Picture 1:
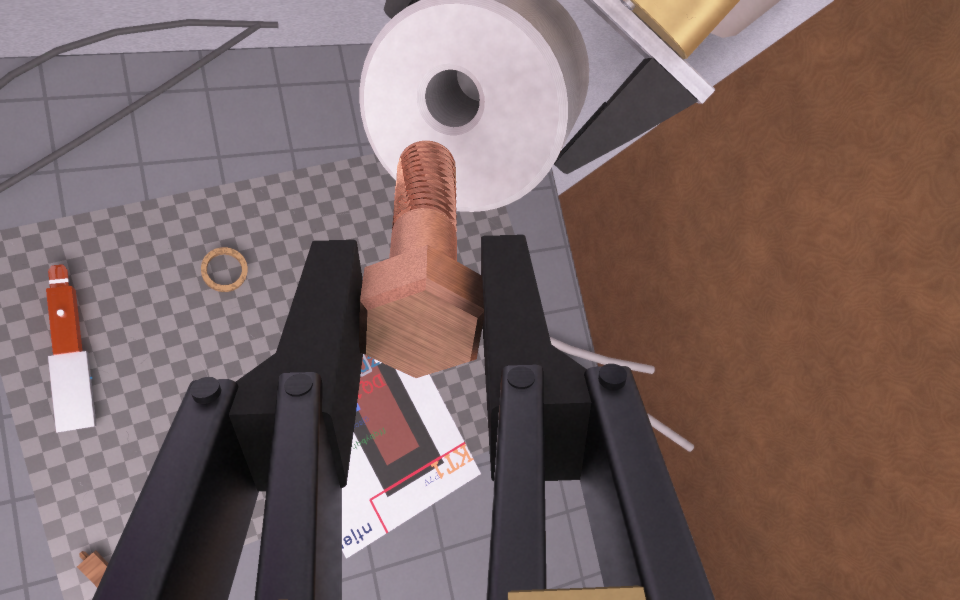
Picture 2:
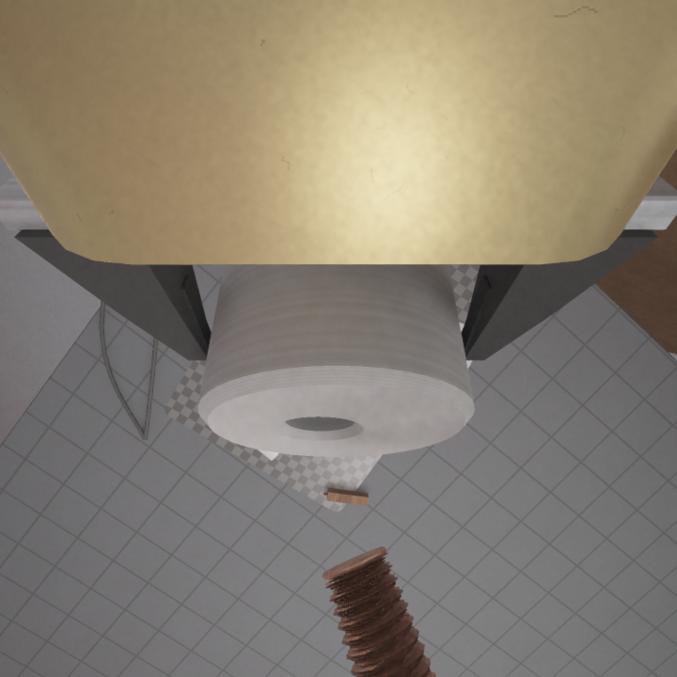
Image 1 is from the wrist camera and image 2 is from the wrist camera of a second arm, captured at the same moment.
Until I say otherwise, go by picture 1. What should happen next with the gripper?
Tilt the held screw's tail end 15.5° to the left and 13.7° toward the top of the picture, pivoting on its tip. Move the held screw 1 mm to the left and 11 mm toward the top of the picture. Then push it straight in.

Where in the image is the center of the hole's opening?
(450,100)

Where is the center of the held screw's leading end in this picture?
(426,164)

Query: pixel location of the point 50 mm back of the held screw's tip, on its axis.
(422,283)

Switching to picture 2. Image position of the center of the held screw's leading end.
(353,559)

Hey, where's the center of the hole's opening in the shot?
(319,429)

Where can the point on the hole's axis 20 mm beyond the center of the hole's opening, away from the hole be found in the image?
(317,521)

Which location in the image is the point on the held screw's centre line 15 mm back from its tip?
(380,637)

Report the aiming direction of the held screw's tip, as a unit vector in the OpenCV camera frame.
[-0.36, -0.83, 0.44]

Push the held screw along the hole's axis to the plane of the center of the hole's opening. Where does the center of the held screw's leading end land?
(351,438)

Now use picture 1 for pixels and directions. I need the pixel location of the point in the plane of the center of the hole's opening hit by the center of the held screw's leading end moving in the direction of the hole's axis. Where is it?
(453,138)
